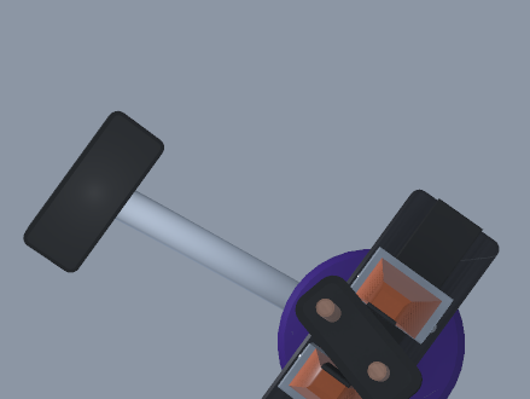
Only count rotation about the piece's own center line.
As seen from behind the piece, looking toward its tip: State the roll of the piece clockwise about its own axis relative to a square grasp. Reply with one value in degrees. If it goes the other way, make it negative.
-14
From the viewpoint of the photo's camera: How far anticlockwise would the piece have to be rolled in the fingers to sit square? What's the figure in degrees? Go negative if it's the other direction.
+14
